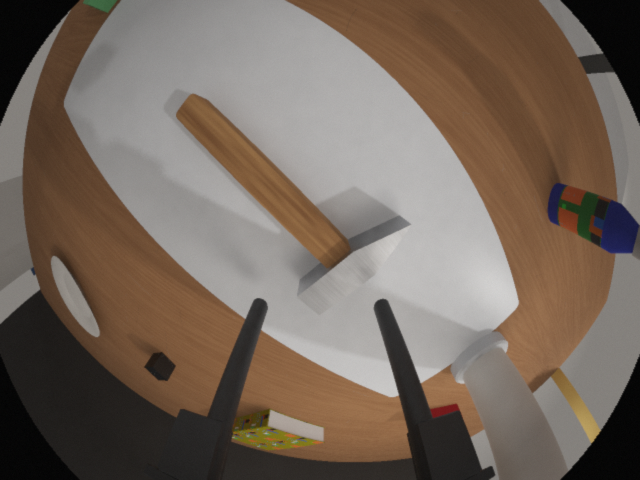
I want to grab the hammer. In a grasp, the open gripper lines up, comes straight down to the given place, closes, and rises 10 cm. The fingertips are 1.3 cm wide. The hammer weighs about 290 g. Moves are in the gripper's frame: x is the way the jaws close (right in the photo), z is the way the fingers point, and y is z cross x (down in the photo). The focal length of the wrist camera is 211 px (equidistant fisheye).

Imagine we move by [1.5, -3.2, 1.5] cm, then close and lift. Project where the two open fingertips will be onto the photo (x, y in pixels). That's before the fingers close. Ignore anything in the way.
[288, 255] and [393, 255]

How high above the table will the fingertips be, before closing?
0.5 cm

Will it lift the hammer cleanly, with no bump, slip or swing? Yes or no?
Yes
